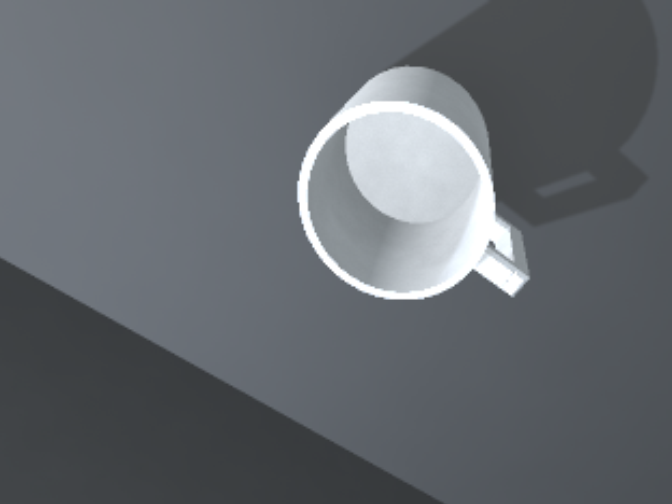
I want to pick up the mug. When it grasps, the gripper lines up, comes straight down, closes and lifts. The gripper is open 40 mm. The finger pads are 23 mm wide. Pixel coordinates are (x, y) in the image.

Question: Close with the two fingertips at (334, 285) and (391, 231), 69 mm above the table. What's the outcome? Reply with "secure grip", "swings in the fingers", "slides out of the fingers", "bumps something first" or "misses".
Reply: secure grip
